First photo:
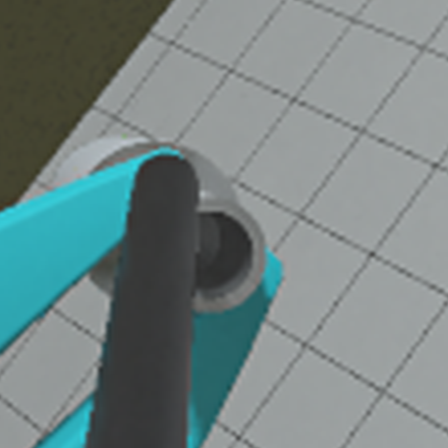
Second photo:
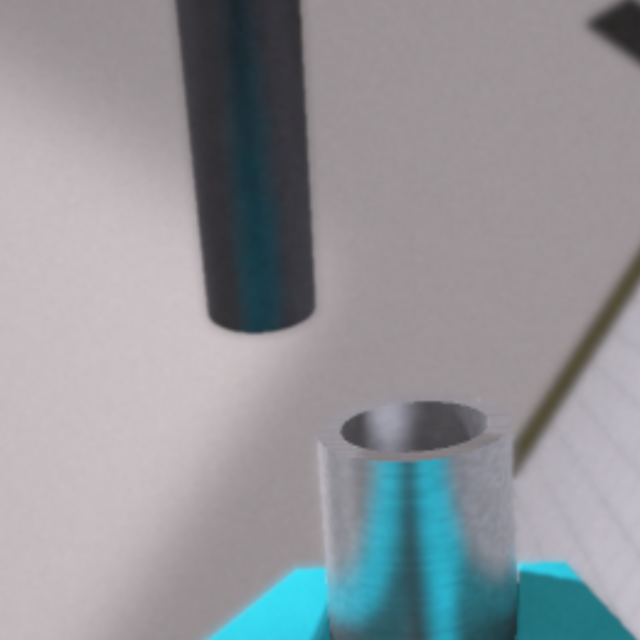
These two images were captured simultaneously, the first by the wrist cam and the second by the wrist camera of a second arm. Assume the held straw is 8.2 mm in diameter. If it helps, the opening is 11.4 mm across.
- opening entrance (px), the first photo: (210, 254)
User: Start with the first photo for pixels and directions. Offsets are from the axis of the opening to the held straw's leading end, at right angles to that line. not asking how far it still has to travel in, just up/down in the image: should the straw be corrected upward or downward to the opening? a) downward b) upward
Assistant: a
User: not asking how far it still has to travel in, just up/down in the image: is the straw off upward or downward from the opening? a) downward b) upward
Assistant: b
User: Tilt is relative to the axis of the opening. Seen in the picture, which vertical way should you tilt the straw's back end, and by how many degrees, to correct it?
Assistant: Up, 13°
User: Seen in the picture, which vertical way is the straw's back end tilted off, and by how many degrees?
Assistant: Down, 13°
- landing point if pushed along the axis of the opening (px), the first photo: (157, 182)
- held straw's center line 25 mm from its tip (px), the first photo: (159, 245)
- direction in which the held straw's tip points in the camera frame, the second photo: [-0.05, 0.90, 0.44]
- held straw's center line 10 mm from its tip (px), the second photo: (253, 186)
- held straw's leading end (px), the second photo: (262, 307)
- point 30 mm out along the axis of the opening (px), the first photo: (247, 274)
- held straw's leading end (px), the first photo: (166, 185)
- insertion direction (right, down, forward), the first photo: [-0.19, -0.06, 0.98]
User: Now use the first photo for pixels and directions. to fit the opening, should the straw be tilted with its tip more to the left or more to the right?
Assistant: left
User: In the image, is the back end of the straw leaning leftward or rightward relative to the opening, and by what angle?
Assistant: Leftward, 8°
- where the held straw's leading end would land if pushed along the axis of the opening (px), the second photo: (271, 422)
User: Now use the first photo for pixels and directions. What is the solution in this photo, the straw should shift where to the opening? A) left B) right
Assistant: B
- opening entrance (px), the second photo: (415, 425)
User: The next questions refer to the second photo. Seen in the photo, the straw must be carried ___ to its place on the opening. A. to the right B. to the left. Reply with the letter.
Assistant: A
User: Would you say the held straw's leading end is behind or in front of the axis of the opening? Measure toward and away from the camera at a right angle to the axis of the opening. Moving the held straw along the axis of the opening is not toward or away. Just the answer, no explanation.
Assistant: behind
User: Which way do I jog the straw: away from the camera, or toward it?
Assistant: toward
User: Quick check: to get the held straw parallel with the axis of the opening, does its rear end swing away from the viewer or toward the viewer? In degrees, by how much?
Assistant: 16° away
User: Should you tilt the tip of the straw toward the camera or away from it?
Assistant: toward
